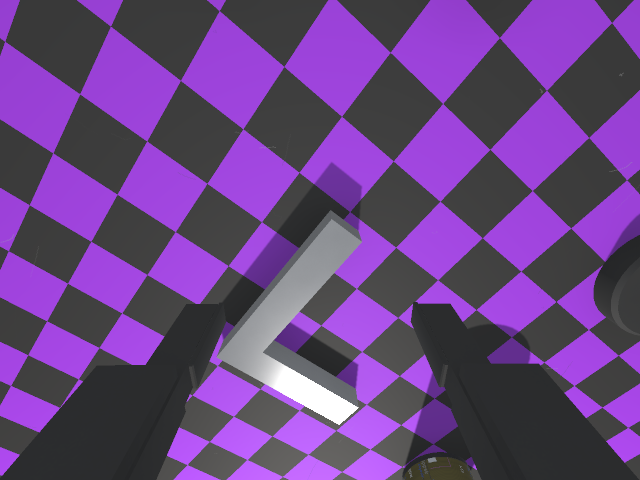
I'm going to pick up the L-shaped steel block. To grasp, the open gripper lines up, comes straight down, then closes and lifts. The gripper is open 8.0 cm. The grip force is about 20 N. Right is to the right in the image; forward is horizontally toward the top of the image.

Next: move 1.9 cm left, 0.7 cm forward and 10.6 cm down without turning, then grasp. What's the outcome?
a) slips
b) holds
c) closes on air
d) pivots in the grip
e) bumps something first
a

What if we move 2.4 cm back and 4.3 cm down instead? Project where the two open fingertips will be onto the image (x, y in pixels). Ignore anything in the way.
(249, 302) and (387, 302)

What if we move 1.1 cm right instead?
(250, 312) and (436, 311)

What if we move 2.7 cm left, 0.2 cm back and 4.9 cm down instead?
(201, 263) and (341, 263)
